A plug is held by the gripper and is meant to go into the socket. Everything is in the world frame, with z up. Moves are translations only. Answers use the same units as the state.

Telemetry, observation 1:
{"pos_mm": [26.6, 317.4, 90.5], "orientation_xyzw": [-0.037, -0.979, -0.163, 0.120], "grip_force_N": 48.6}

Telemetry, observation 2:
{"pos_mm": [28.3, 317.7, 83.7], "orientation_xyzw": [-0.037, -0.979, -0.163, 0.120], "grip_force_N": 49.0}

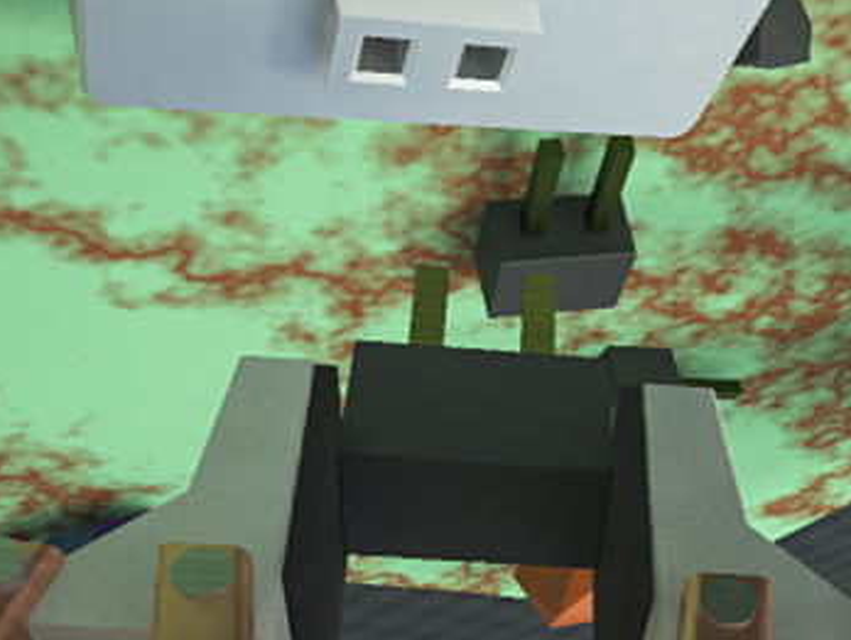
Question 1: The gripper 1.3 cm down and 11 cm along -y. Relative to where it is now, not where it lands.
[0.0, -110.0, -13.0]
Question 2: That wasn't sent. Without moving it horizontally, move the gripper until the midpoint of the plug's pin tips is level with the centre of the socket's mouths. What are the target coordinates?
[28.3, 317.7, 56.2]
